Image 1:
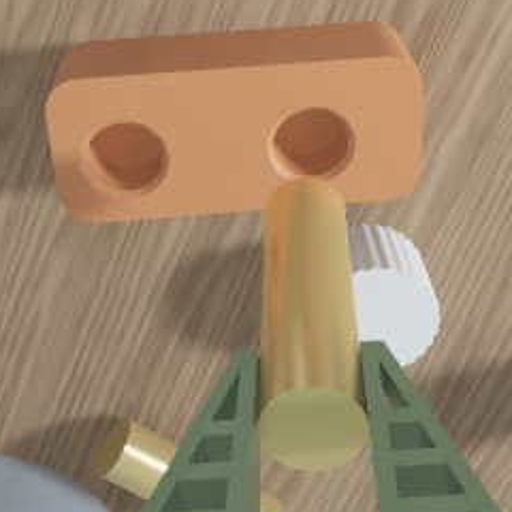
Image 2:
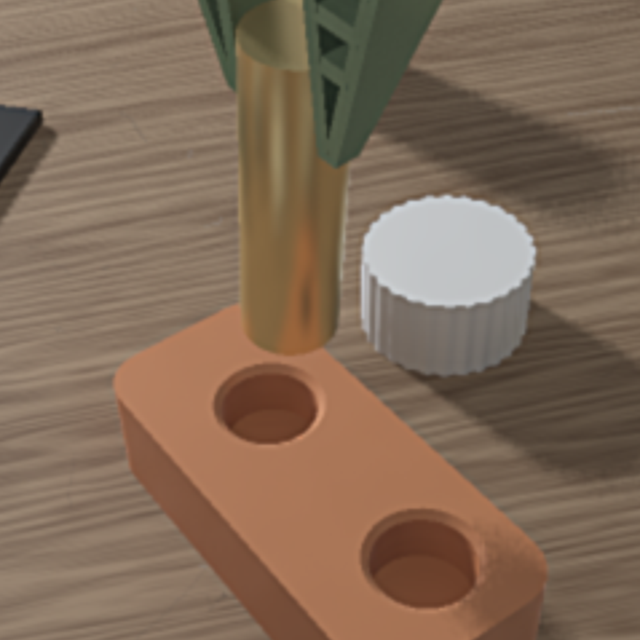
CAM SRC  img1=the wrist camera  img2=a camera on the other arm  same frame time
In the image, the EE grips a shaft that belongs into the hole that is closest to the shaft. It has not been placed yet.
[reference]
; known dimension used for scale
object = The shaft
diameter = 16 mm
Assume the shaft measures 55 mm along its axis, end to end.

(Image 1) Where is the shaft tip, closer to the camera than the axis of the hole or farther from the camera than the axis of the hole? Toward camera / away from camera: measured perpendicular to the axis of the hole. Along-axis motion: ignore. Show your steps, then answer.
Image 1: tip at (305, 212), hole at (311, 146)
Image 2: tip at (289, 318), hole at (269, 403)
Let g be the gap along the axis, d the offset away from image 1's camera, and s the offset to the right in image 1
s ≈ -4.2 mm
In image 1 it looks 12.5 mm out along the axis: 0.5 g + 0.87 d + 0.02 s = 12.5
In image 2 it looks 4.2 mm across the axis (right is positive): 0.75 d - 0.66 s = 4.2
Solving: g = 21.9 mm, d = 1.9 mm
Answer: Farther

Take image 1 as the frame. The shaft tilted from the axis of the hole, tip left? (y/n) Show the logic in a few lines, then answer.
Tip at (305, 212)
50 mm back along its center line: (312, 403)
If it were straight, that would be at (342, 401)
The difference has a component of 30.0 px left
At about 6.74 px/mm, that's 30.0 / 6.74 = 4.5 mm
Its rear end leans asin(4.5 / 50) = 5° that way, so its tip points right
Answer: No

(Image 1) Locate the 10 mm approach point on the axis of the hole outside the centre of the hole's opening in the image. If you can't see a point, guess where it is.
(317, 169)

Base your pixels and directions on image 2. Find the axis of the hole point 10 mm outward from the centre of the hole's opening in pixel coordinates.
(266, 363)

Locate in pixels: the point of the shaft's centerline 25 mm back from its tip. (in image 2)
(292, 204)

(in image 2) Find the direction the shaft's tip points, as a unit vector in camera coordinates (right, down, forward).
[0.03, 0.64, 0.77]

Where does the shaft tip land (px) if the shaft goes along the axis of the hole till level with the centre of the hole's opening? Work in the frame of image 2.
(294, 409)

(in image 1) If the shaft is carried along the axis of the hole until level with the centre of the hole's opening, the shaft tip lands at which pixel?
(294, 157)
